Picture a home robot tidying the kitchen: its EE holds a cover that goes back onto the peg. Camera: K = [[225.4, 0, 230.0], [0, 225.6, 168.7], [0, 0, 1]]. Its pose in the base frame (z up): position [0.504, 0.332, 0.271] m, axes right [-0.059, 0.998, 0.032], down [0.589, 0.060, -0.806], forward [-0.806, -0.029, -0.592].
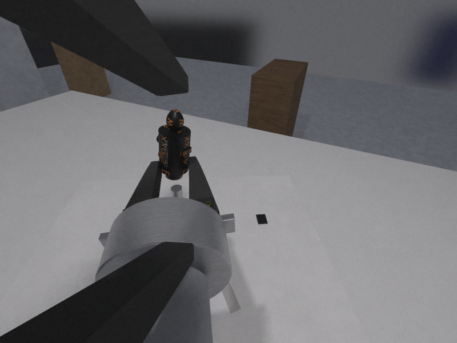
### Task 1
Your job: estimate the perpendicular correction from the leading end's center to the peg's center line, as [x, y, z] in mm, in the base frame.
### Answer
[-4.3, -1.0, 0.0]
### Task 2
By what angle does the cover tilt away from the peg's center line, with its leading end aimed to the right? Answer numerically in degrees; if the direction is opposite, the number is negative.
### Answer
-7
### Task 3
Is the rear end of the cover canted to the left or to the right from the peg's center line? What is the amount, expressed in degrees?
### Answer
right, 7°
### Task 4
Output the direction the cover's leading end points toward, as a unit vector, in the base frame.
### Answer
[0.05, -0.12, -0.99]
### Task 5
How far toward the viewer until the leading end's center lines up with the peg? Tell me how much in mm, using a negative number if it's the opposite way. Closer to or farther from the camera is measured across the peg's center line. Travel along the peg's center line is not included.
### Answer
-4.4
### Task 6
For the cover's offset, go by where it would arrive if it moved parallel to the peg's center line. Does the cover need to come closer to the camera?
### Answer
No.
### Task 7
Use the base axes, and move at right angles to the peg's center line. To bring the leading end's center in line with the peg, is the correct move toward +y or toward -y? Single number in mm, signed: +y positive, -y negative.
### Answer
-1.0
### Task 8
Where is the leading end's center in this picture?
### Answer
(174, 175)
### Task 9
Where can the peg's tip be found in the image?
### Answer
(176, 188)
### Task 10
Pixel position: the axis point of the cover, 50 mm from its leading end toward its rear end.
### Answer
(174, 134)
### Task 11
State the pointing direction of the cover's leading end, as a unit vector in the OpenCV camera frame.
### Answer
[-0.15, 0.82, 0.55]
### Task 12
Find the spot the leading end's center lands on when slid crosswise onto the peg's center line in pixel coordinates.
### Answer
(174, 172)
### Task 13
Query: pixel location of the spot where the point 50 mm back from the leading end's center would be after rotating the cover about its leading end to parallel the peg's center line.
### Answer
(168, 134)
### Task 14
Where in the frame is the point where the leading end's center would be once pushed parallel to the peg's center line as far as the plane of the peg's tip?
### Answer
(176, 190)
